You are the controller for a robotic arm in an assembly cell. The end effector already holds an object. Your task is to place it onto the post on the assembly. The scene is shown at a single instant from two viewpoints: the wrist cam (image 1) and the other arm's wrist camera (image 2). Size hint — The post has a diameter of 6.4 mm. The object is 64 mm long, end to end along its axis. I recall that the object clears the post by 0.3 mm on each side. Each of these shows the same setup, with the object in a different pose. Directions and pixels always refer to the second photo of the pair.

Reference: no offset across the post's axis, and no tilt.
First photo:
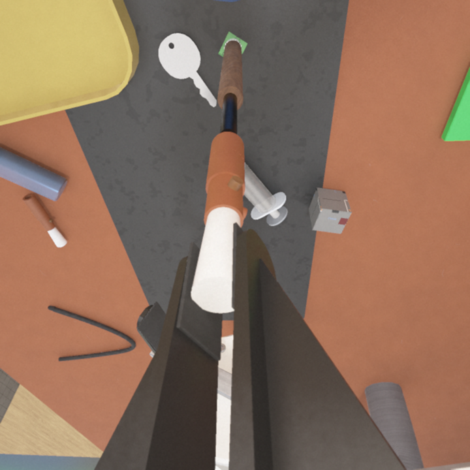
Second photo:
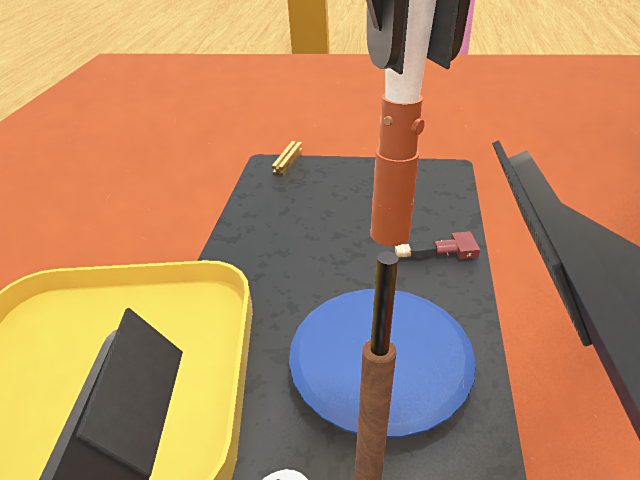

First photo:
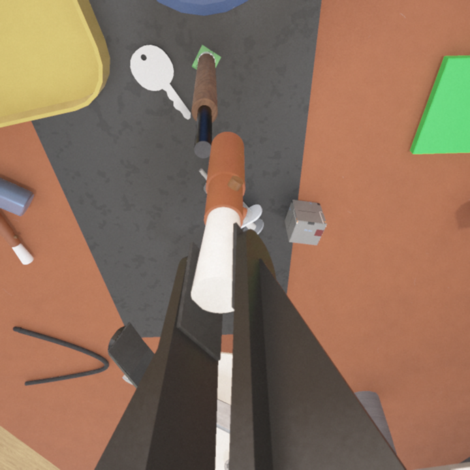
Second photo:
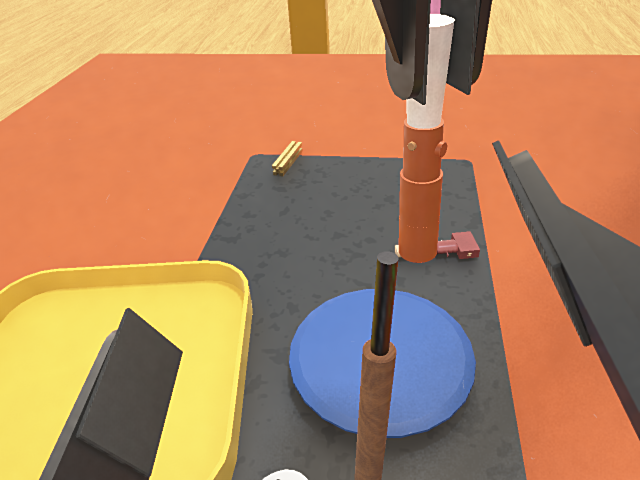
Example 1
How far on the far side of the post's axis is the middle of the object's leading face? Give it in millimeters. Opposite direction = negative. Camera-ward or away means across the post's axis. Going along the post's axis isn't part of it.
1.9

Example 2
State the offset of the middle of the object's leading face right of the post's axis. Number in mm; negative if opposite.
8.5

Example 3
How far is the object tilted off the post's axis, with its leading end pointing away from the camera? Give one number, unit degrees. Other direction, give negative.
2

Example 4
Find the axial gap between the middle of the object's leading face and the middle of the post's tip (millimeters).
2.1

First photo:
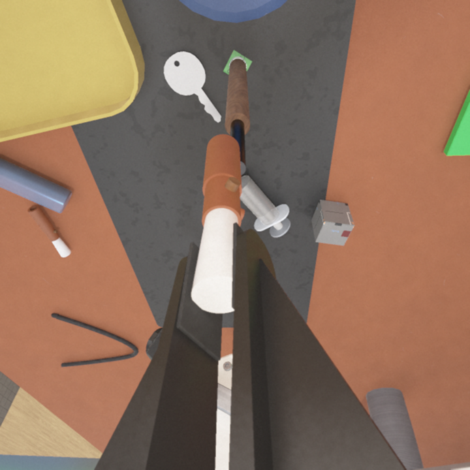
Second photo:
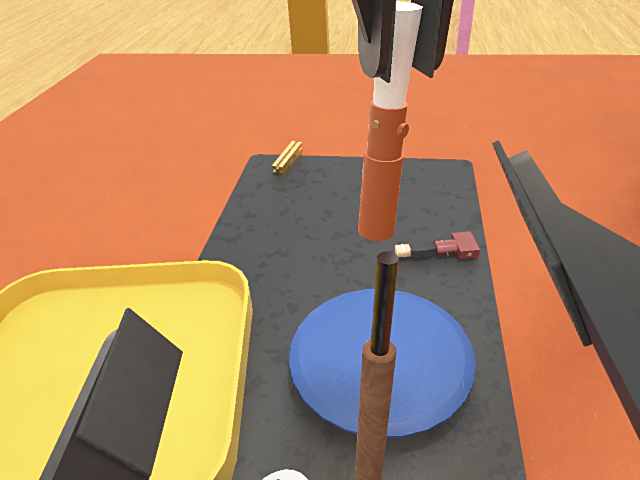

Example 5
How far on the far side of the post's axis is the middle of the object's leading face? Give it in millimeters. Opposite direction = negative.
9.2

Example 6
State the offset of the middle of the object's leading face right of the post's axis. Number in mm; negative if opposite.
-4.2

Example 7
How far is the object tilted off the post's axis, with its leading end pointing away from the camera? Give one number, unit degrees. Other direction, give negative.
-1

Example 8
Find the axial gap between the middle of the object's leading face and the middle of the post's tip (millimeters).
2.8

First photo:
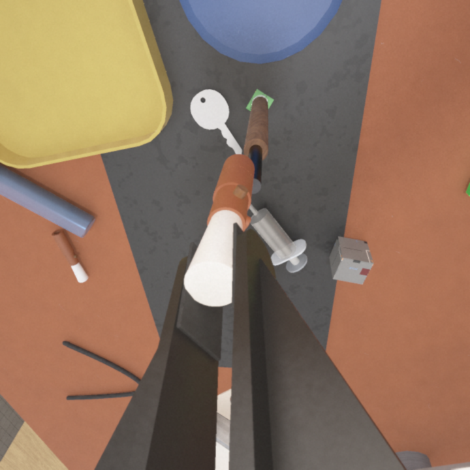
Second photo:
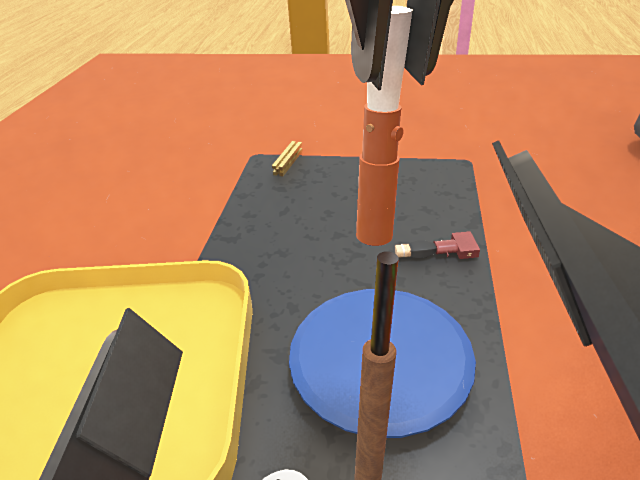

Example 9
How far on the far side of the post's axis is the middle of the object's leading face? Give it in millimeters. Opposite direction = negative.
7.7

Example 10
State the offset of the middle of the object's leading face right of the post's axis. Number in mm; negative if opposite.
-4.6

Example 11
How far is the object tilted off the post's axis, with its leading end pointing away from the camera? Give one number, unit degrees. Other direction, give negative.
-2

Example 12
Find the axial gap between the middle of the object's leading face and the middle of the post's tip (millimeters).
2.0
